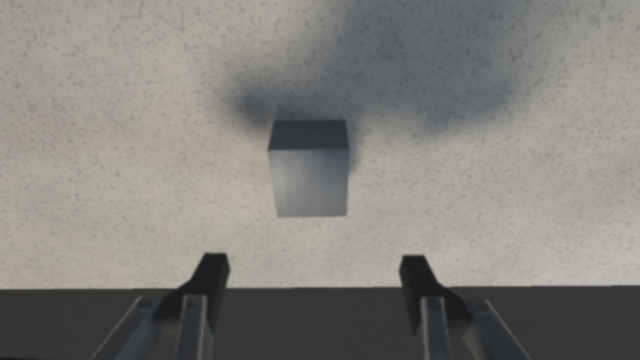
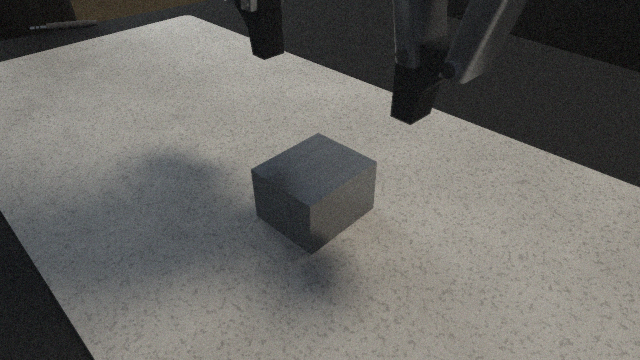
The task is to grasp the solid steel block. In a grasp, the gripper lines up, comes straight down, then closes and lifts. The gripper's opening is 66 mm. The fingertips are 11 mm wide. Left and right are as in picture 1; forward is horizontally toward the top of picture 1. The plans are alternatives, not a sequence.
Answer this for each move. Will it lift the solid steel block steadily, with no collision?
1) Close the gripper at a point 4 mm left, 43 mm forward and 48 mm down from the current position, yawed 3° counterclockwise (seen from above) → No.
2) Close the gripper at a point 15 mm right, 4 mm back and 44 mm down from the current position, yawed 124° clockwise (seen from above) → No.
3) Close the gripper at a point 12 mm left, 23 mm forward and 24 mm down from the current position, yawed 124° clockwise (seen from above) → No.
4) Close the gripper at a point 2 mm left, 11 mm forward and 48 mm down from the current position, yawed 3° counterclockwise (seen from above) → Yes.
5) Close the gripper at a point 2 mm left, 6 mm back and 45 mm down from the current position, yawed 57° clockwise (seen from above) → No.
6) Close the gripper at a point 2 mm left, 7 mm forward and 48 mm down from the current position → Yes.
